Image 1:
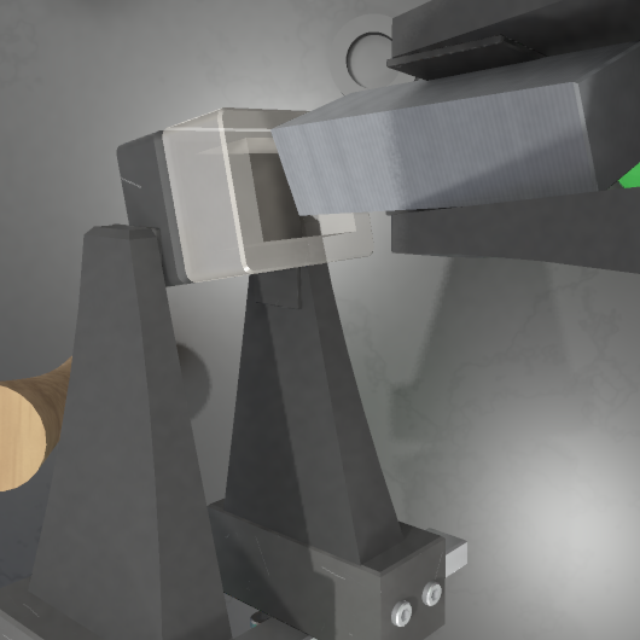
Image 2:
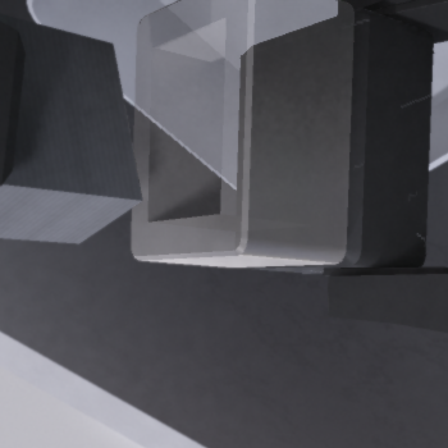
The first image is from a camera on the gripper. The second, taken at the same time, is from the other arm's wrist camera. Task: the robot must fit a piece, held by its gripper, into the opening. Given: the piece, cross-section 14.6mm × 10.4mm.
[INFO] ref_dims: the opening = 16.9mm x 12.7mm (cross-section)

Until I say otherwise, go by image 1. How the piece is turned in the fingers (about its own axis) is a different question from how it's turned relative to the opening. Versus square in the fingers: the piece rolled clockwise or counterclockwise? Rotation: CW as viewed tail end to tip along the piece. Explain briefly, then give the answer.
Across its tip, its midline runs from (311, 110) to (337, 193)
Square in the fingers, that would run from (325, 109) to (323, 196)
So it's rolled about 26° counterclockwise
=> counterclockwise
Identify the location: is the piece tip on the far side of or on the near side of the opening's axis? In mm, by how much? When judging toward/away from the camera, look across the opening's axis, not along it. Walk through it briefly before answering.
Image 1: tip at (324, 152), opening at (304, 187)
Image 2: tip at (98, 146), opening at (184, 126)
Let g be the gap along the axis, d the offset away from image 1's camera, and s the offset downward in image 1
s ≈ -3.5 mm
In image 1 it looks 3.4 mm out along the axis: 0.71 g + 0.71 d + 0.02 s = 3.4
In image 2 it looks 3.2 mm across the axis (down is positive): -0.93 d - 0.37 s = 3.2
Solving: g = 6.9 mm, d = -2.0 mm
=> near side, 2.0 mm
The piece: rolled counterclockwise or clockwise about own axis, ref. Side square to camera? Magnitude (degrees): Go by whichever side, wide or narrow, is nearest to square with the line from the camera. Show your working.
Across its tip, its midline runs from (311, 110) to (337, 193)
Square to the camera, that would run from (318, 108) to (330, 195)
So it's rolled about 14° counterclockwise
=> counterclockwise, 14 degrees
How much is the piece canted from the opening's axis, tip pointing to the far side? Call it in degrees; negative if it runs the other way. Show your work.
If it were straight, the piece would be seen about 47° from end-on
It's seen about 45° from end-on
Its tail end leans 47 - 45 = 2° to the near side, so its tip points to the far side
=> 2
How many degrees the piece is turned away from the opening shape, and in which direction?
18° counterclockwise
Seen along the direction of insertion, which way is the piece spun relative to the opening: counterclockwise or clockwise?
It's spun counterclockwise.
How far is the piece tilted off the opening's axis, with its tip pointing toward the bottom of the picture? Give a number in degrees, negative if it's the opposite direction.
-6
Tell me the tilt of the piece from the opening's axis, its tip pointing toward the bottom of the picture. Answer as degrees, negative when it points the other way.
-6
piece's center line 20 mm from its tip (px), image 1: (457, 136)
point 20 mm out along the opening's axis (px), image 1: (426, 158)
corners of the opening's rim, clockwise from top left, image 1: (246, 137), (341, 138), (356, 231), (263, 242)
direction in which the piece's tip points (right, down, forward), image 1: [-0.76, -0.05, 0.65]
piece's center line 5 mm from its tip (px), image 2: (46, 138)
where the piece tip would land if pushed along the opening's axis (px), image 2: (166, 157)
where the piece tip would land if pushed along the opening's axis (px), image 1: (286, 163)
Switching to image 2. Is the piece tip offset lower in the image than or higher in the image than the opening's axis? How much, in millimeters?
lower, 3.2 mm
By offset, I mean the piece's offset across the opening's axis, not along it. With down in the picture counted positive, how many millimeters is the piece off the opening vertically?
3.2 mm
